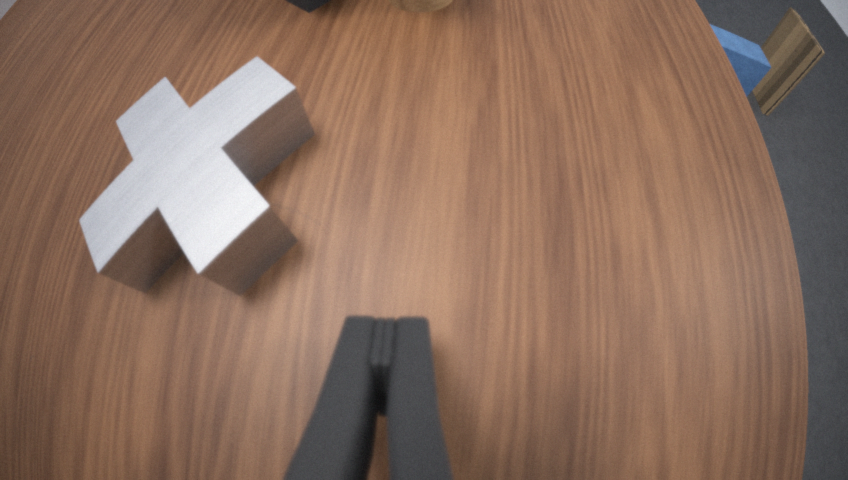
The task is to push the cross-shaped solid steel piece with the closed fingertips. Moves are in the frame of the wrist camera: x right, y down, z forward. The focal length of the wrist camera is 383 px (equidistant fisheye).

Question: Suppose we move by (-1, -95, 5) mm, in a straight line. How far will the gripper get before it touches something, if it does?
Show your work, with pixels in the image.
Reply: Path of the gripper's tip: (389, 346) to (391, 4)
Height above the table: 12 mm to 41 mm
Nothing is in the way.
Answer: All the way
